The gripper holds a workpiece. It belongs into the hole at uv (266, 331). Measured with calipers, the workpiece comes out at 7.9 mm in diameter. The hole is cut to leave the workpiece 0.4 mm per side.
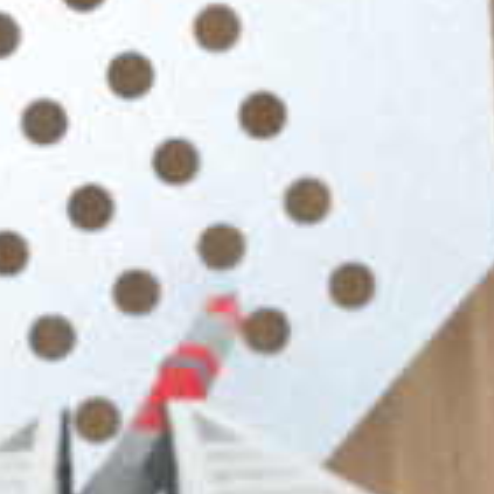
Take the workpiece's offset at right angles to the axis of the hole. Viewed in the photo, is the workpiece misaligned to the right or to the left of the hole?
Left
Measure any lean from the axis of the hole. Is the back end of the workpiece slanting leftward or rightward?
It slants leftward.
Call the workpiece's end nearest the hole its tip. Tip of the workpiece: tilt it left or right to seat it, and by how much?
Left by 13°
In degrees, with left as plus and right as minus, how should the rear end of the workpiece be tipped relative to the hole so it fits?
-13°
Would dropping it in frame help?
Yes
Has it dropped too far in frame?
No
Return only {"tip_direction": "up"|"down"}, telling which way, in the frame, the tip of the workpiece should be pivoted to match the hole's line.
{"tip_direction": "down"}
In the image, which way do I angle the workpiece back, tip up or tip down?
Tip down
